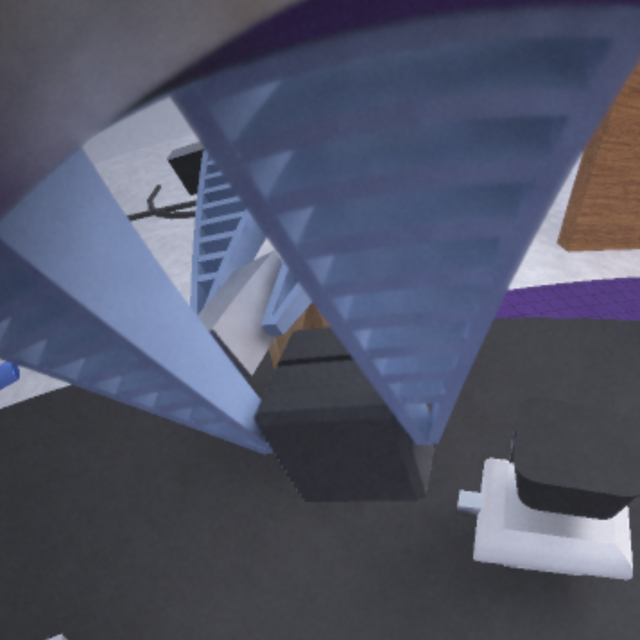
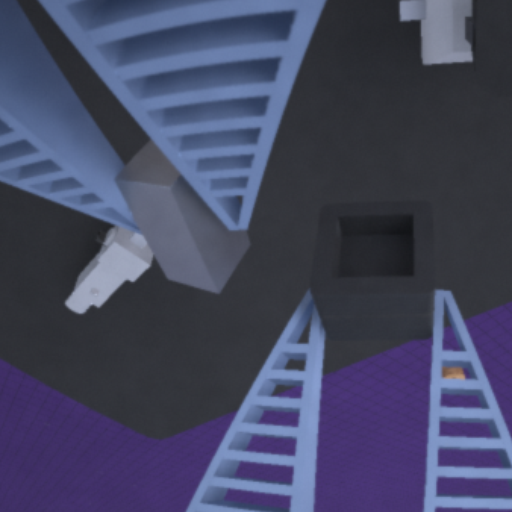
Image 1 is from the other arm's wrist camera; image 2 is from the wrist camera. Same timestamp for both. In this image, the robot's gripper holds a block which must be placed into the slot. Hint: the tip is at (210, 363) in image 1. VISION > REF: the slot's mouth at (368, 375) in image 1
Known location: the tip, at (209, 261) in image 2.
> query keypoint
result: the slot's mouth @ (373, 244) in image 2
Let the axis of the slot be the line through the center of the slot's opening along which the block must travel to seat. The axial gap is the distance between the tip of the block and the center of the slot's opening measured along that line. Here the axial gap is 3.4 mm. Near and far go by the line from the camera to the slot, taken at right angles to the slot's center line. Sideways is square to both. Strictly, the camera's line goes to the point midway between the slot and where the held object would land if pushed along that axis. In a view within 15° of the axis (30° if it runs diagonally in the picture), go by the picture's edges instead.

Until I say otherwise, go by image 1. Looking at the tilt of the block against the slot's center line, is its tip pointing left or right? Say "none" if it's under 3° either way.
Left
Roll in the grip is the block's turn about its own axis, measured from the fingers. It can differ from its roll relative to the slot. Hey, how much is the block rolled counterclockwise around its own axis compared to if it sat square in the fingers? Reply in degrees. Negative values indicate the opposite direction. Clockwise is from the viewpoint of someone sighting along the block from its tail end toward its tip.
-17.7
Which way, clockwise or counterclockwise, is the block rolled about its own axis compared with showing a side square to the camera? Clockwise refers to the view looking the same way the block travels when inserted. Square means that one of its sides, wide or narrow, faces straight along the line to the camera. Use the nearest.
Counterclockwise
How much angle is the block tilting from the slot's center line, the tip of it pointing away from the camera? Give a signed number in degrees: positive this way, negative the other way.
-0.2
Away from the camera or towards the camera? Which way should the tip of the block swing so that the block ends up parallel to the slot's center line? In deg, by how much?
0.2° away
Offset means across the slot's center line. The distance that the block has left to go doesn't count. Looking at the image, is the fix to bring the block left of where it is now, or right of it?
The fix is to bring it right.
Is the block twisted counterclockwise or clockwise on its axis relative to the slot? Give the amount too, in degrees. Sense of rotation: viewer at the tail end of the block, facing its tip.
17.7° clockwise
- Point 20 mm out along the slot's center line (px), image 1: (389, 317)
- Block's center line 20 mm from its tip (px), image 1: (246, 310)
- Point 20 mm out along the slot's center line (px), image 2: (365, 184)
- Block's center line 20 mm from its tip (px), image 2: (183, 203)
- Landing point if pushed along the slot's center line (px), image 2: (214, 269)
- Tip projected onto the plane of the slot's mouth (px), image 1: (205, 373)
